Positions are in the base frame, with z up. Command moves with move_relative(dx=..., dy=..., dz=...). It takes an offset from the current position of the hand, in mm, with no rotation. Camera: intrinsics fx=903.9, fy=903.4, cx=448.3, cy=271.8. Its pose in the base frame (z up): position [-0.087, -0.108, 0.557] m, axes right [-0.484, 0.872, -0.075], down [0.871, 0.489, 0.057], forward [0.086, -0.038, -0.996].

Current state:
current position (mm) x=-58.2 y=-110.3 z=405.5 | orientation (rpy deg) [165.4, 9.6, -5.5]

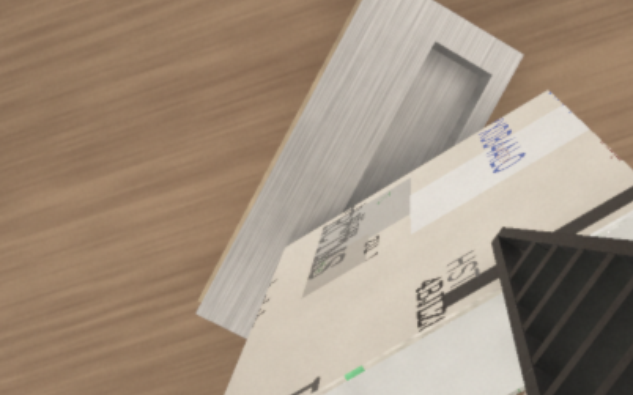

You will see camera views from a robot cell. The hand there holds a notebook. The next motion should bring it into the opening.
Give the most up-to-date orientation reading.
[165.4, 9.6, -5.5]
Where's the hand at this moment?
x=-58.2 y=-110.3 z=405.5
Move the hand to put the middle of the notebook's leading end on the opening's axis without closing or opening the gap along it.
move_relative(dx=3.8, dy=-8.5, dz=2.1)
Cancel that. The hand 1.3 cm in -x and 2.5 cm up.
move_relative(dx=-13.0, dy=0.0, dz=25.0)
